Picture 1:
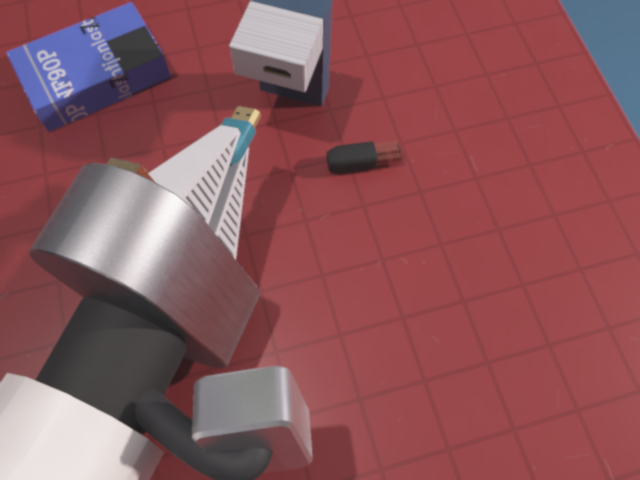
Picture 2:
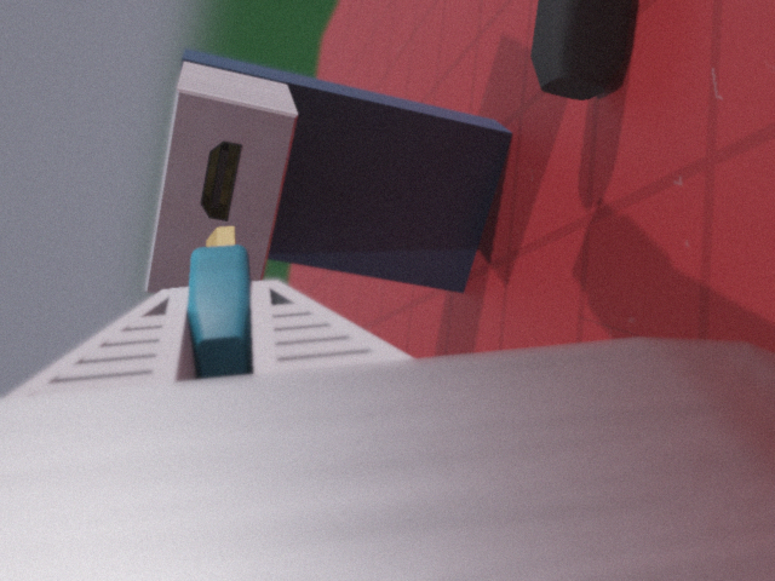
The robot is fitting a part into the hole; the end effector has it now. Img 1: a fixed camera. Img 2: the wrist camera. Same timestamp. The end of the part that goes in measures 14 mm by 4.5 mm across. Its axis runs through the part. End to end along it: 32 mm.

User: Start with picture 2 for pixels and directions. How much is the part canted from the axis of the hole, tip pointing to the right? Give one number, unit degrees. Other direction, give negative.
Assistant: 0.0
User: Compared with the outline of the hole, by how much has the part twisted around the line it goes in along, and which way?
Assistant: Anticlockwise, 15.7°.
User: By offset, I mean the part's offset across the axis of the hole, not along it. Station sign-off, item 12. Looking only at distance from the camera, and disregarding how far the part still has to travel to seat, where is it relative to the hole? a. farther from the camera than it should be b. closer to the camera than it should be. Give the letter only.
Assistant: a
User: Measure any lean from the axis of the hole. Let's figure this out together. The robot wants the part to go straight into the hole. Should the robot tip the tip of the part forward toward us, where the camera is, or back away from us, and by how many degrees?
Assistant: Back away from us, 4.6 degrees.
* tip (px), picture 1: (248, 110)
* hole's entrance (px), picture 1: (277, 71)
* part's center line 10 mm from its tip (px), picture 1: (239, 126)
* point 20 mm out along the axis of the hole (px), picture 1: (264, 102)
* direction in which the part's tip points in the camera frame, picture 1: [0.37, -0.85, 0.37]
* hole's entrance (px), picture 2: (219, 180)
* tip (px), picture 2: (224, 266)
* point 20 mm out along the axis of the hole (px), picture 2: (219, 214)
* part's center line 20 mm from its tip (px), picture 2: (224, 329)
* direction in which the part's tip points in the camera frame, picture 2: [-0.16, -0.48, 0.86]
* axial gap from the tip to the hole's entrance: 25.9 mm
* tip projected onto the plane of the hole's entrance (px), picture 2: (224, 215)
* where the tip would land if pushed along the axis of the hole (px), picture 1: (265, 70)
